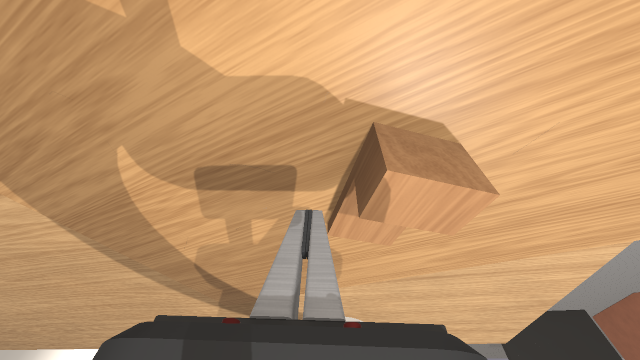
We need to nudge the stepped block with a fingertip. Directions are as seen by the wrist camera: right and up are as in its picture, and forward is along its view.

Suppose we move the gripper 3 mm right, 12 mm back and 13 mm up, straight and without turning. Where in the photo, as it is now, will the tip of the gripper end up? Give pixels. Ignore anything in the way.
(314, 190)

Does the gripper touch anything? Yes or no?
No
